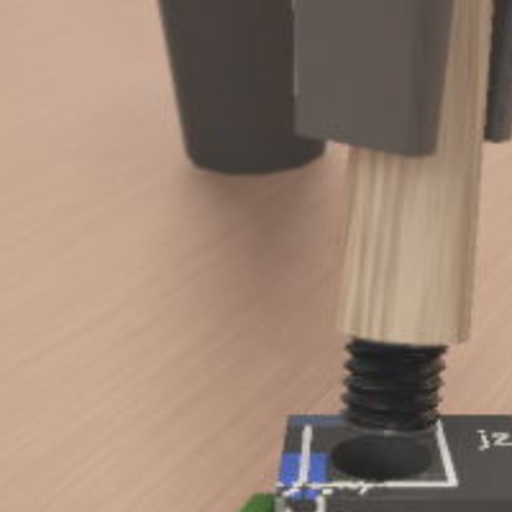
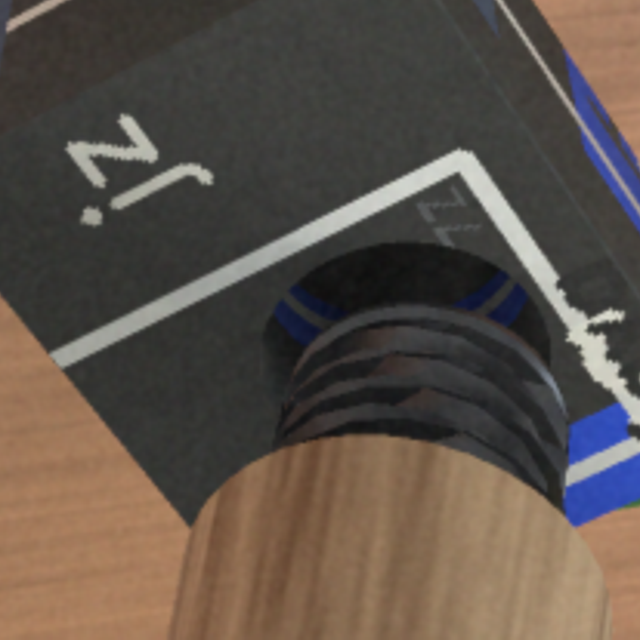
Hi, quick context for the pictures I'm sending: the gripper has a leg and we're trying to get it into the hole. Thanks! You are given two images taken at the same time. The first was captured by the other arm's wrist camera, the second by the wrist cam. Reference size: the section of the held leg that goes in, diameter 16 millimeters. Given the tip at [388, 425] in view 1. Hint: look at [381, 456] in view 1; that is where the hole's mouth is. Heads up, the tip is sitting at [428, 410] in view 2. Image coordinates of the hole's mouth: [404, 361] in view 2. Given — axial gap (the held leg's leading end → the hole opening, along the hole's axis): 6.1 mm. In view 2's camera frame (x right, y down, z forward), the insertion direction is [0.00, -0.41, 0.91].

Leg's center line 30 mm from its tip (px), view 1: [408, 221]
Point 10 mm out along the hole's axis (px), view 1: [382, 398]
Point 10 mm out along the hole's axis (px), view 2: [414, 483]
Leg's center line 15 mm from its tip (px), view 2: [392, 613]
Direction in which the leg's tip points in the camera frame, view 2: [0.17, -0.41, 0.90]
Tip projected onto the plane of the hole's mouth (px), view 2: [422, 338]
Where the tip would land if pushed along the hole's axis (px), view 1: [387, 461]

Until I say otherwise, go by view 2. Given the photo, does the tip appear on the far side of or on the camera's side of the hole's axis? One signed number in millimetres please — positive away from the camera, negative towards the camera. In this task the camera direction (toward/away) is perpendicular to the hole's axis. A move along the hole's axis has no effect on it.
-1.5

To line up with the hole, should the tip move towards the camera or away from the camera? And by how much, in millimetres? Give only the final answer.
Away, 1.5 mm

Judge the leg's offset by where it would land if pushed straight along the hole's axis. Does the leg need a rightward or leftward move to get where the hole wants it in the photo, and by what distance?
Leftward, 1.1 mm

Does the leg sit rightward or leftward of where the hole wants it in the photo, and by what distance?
Rightward, 1.1 mm

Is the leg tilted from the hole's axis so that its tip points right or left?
Right

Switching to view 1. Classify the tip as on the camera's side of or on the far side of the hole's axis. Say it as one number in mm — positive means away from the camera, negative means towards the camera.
-1.6

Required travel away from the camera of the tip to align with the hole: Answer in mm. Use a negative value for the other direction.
1.6
